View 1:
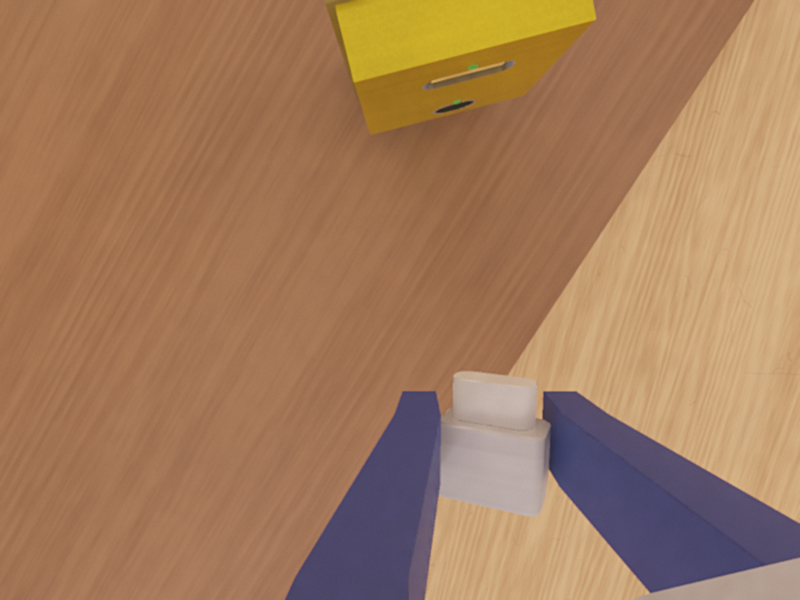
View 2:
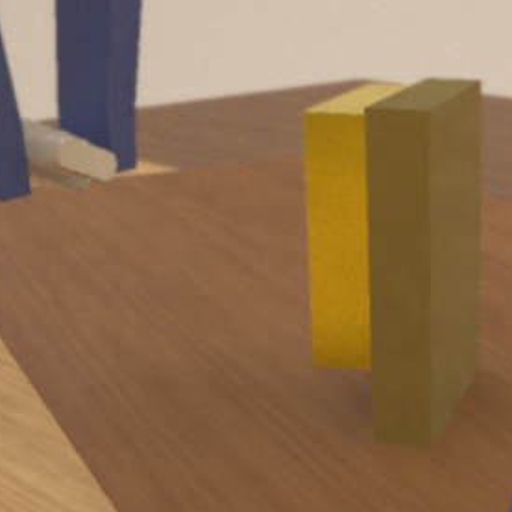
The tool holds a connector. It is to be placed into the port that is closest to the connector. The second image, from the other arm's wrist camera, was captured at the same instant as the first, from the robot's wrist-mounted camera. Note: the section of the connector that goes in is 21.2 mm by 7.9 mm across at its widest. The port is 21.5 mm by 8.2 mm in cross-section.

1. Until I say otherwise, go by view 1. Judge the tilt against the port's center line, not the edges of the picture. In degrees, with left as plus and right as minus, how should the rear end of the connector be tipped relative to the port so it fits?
-14°

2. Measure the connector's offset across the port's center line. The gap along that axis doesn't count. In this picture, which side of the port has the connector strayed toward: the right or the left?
It has strayed toward the left.

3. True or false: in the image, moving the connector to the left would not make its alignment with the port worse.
False

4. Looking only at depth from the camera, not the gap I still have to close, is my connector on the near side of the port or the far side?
It's on the far side.
